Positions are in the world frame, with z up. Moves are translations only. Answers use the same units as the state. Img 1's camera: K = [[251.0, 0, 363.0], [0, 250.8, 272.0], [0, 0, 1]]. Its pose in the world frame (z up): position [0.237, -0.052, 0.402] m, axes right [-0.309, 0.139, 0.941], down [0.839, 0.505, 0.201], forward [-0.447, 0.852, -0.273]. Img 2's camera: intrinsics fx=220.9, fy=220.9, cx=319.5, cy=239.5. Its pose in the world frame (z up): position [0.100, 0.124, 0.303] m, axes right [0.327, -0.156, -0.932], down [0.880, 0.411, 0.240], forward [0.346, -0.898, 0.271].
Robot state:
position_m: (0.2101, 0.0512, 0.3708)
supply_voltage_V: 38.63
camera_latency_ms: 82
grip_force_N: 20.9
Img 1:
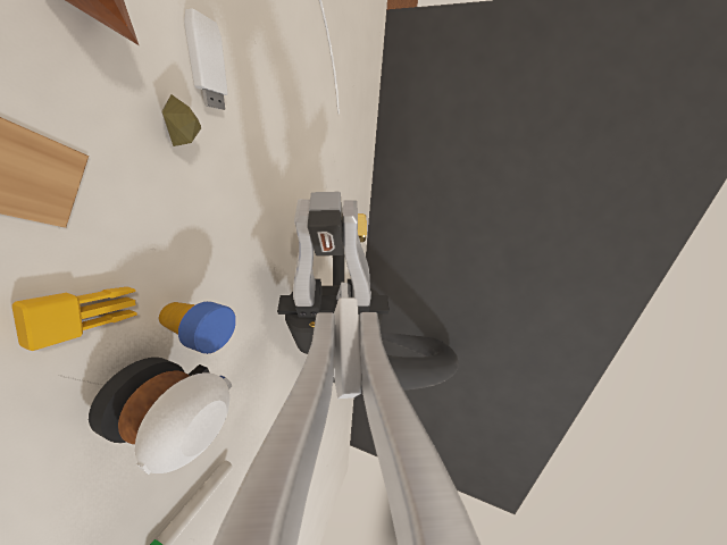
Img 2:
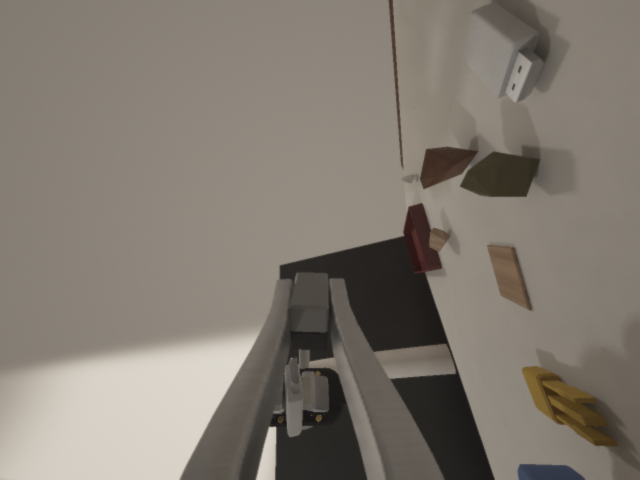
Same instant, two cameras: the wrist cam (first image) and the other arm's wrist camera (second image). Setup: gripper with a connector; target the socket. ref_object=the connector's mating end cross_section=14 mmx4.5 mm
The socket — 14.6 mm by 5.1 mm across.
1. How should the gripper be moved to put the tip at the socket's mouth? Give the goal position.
(0.1888, 0.0464, 0.3545)

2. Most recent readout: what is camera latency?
82 ms
